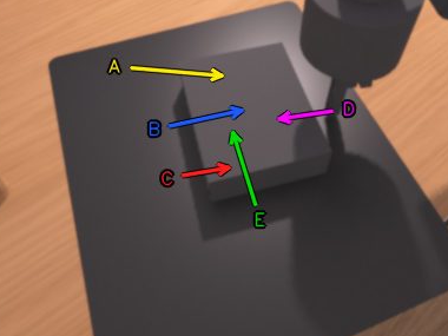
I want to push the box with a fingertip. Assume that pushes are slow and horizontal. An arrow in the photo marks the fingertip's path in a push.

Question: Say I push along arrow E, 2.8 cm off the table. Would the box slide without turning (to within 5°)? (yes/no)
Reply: no
